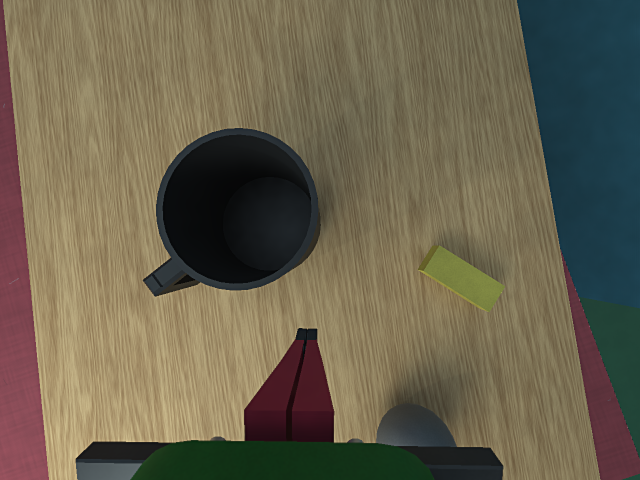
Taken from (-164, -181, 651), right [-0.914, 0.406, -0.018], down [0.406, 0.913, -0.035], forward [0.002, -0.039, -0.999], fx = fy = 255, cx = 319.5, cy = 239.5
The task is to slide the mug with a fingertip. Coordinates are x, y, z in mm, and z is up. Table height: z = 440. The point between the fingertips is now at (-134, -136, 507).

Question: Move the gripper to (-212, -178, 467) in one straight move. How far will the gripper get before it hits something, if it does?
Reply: All the way

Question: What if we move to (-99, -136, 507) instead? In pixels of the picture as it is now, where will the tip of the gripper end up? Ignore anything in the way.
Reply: (250, 370)

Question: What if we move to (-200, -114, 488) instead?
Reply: (419, 323)

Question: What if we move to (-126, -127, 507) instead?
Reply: (300, 365)

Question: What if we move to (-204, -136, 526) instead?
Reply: (437, 300)

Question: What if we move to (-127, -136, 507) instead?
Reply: (296, 349)

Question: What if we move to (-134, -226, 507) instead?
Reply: (244, 199)

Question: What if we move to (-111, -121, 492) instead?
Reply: (284, 372)
